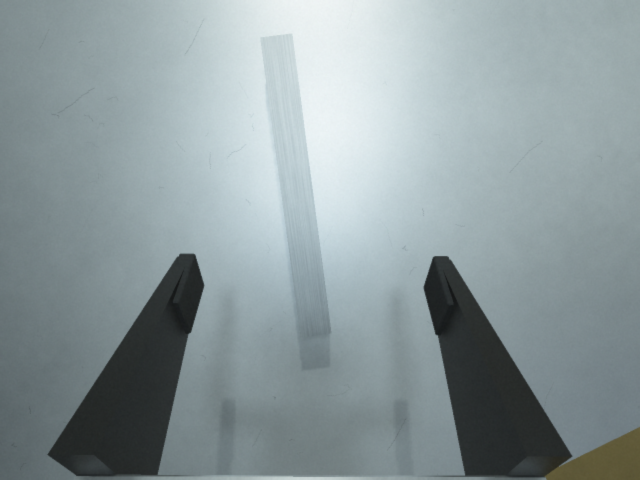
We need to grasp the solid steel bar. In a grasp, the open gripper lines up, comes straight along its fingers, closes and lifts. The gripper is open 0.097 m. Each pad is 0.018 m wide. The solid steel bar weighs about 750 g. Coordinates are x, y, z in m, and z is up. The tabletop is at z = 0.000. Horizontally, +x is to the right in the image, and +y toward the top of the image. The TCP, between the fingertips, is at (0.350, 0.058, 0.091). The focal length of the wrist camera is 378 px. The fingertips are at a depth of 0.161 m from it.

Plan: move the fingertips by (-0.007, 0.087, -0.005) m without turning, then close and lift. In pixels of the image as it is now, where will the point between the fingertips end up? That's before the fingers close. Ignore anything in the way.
(298, 68)

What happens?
The fingers miss it, and close on air.

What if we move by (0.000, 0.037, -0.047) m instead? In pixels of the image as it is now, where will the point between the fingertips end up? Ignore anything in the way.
(314, 191)

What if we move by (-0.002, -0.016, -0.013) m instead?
(310, 300)

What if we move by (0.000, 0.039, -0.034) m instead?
(314, 185)

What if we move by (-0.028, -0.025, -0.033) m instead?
(260, 310)
